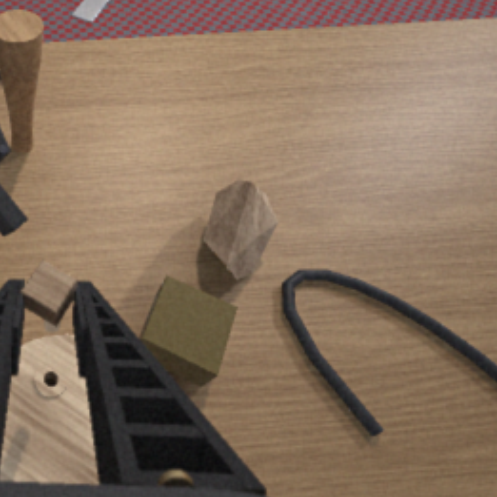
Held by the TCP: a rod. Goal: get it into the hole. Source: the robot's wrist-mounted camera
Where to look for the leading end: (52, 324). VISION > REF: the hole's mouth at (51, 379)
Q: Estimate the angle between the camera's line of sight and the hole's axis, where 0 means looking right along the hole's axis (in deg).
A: 12
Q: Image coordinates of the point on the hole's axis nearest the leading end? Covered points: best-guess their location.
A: (53, 355)
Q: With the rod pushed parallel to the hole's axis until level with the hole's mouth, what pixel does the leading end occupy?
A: (49, 352)
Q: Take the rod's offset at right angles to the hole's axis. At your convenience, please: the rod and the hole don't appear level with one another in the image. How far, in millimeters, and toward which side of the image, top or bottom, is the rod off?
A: Toward the top, 12.1 mm
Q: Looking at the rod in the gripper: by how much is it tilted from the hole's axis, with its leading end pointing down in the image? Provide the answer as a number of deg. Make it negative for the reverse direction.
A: 1
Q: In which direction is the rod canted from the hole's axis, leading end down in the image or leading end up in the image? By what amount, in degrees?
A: 1° down
